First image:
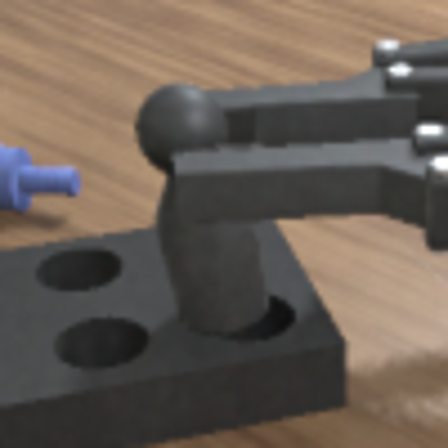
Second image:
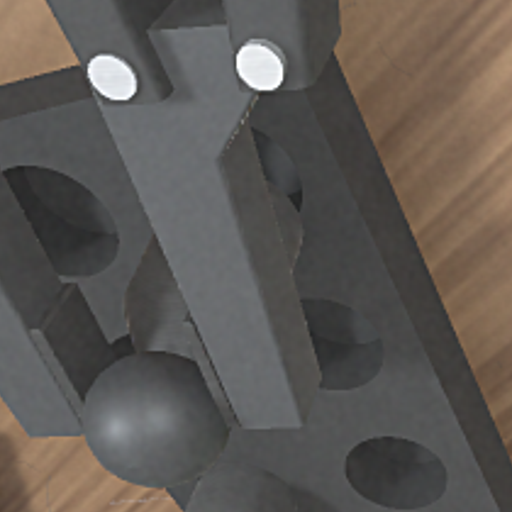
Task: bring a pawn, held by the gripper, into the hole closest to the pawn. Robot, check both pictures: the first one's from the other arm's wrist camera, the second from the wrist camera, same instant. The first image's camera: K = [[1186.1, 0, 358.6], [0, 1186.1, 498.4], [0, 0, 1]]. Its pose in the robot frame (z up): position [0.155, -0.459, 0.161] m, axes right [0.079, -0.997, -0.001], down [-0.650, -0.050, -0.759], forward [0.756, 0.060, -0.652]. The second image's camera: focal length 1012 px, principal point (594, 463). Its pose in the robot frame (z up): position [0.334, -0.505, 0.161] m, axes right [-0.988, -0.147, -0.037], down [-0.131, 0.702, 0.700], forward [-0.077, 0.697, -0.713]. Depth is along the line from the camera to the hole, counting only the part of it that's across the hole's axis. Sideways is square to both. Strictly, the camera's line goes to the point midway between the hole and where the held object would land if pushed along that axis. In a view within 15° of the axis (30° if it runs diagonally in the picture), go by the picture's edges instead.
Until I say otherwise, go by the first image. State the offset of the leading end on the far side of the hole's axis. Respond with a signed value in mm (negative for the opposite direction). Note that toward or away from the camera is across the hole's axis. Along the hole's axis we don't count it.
0.8

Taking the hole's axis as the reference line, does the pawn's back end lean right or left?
Left

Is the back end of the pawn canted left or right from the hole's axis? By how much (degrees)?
Left, 7°
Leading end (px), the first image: (224, 311)
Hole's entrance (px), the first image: (250, 316)
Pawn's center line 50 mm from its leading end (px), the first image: (173, 97)
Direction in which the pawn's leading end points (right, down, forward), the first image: [0.13, 0.75, 0.65]
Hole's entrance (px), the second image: (235, 181)
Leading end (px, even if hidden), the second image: (238, 217)
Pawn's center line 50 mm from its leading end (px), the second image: (142, 460)
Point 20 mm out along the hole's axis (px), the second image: (195, 251)
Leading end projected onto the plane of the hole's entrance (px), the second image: (241, 213)
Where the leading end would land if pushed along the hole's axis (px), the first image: (224, 316)
